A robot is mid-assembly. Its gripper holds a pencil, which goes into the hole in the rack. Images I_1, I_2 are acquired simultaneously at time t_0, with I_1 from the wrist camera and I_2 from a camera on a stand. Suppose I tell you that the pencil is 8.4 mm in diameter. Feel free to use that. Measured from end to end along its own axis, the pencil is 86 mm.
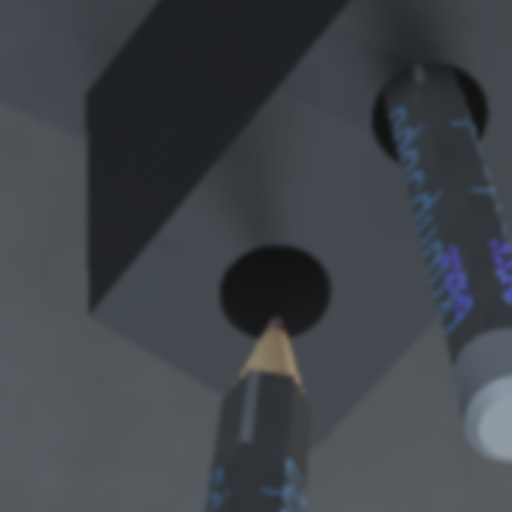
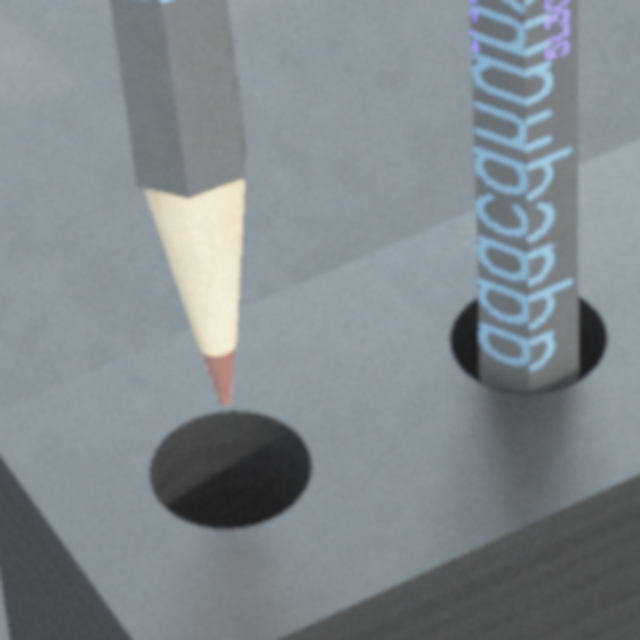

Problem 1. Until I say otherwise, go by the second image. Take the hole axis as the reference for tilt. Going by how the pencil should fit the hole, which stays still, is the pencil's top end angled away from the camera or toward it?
The top end is angled 11 degrees away from the camera.
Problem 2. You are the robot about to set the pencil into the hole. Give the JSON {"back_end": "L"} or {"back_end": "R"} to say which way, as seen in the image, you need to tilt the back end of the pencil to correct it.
{"back_end": "R"}
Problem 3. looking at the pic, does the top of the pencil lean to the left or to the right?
left
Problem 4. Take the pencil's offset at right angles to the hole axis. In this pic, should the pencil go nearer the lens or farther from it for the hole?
Nearer
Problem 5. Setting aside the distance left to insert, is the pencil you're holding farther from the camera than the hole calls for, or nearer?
Farther
